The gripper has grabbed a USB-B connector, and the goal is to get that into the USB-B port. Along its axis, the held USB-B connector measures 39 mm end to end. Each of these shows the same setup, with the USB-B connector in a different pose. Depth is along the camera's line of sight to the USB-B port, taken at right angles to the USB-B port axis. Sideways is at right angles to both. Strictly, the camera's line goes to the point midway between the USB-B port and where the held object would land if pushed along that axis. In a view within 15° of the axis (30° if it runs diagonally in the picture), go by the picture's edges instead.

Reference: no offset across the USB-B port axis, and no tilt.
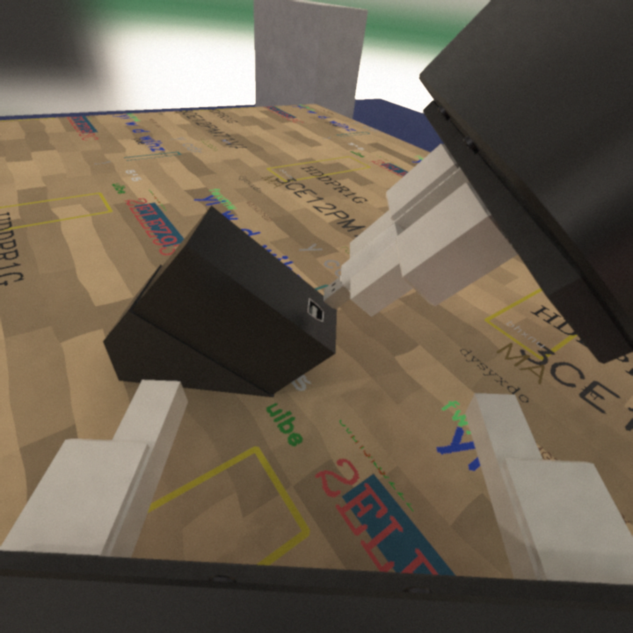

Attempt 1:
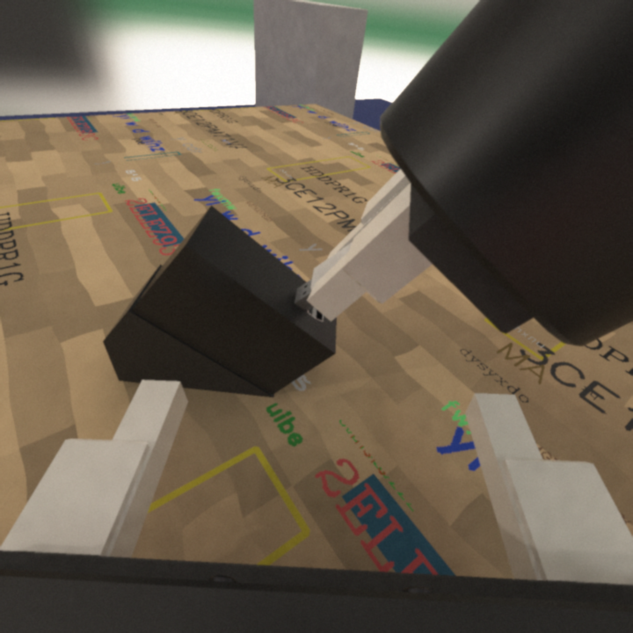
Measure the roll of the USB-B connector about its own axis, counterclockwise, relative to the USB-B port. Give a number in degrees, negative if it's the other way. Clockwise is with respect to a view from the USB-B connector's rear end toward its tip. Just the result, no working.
+4.6
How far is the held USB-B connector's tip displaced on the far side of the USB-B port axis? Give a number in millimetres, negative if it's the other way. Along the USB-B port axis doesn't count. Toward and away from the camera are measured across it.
-4.9
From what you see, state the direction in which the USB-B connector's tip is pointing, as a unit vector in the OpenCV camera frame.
[-0.70, 0.40, 0.60]

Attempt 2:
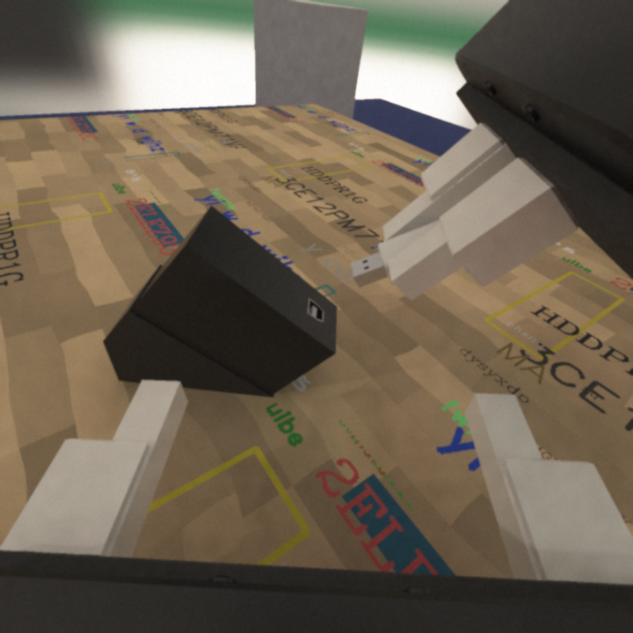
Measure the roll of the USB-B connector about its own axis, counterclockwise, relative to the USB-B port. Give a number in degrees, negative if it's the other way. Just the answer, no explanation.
+10.9
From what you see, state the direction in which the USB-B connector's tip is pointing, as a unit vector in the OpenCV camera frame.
[-0.91, 0.32, 0.27]

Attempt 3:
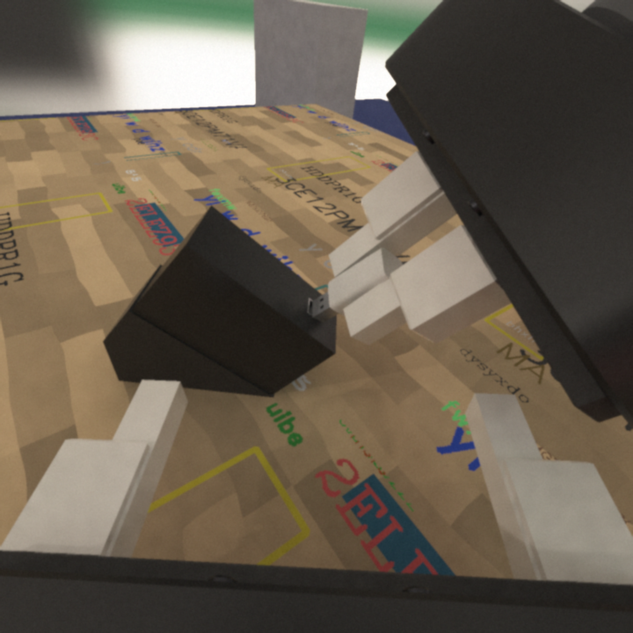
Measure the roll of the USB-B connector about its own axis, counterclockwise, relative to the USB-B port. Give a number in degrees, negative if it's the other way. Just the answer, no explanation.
+14.2
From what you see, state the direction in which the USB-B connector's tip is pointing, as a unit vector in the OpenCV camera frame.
[-0.68, 0.40, 0.62]

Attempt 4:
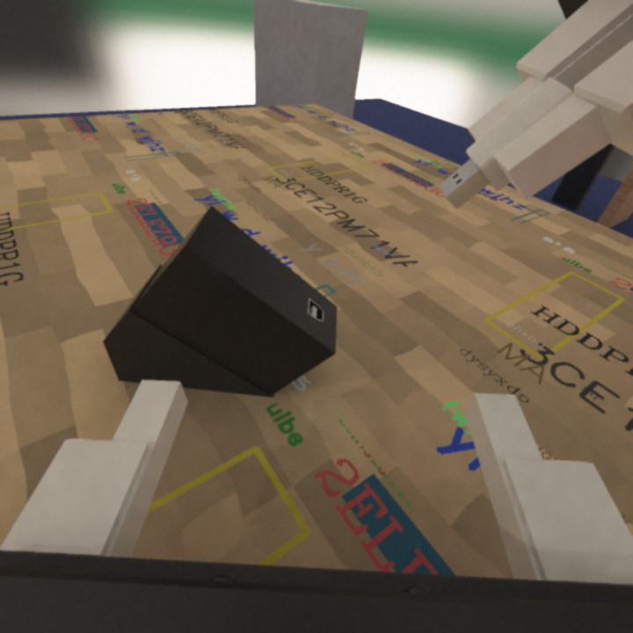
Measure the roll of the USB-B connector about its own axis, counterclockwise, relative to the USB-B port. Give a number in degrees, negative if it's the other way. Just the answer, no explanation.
+7.3
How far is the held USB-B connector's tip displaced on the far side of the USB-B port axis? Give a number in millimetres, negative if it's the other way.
+1.3
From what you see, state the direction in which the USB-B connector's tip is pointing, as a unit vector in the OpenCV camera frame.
[-0.66, 0.53, 0.53]

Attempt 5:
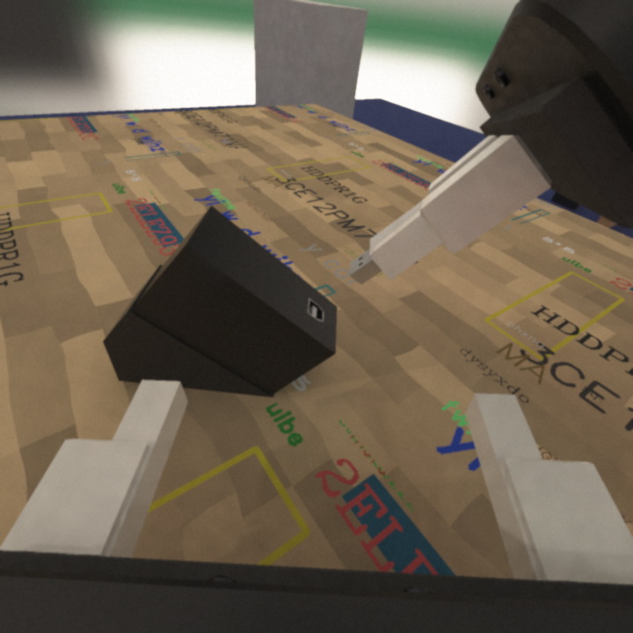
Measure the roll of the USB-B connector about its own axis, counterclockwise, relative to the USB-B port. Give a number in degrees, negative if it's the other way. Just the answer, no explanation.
+1.9
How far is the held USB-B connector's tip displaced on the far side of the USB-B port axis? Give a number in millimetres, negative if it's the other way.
+3.8
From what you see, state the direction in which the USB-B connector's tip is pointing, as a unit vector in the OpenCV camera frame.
[-0.71, 0.47, 0.52]

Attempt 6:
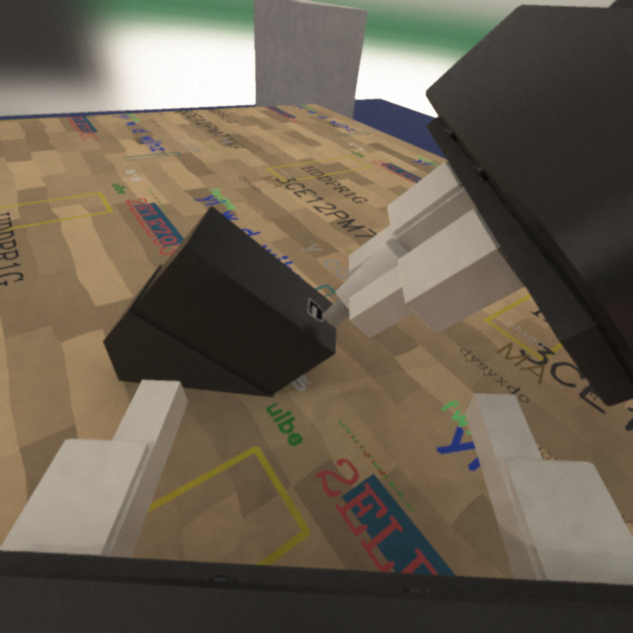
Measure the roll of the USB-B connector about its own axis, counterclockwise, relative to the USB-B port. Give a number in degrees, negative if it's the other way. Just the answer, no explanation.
-28.9
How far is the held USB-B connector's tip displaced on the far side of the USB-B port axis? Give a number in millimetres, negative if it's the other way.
-3.6
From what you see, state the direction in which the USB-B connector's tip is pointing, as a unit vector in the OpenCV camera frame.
[-0.61, 0.59, 0.52]

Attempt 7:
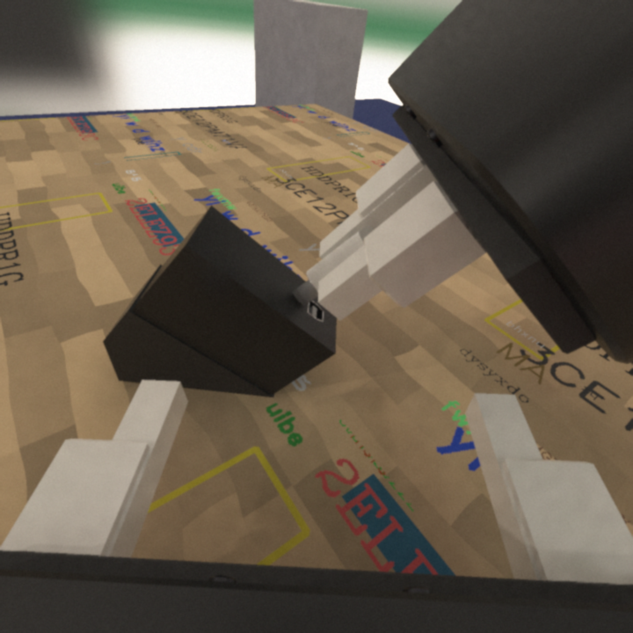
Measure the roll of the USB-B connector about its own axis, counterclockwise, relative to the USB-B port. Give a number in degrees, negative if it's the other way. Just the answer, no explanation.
-25.4
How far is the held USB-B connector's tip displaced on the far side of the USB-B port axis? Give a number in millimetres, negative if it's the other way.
-4.2
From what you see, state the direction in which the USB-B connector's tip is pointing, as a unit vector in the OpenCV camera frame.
[-0.67, 0.43, 0.60]
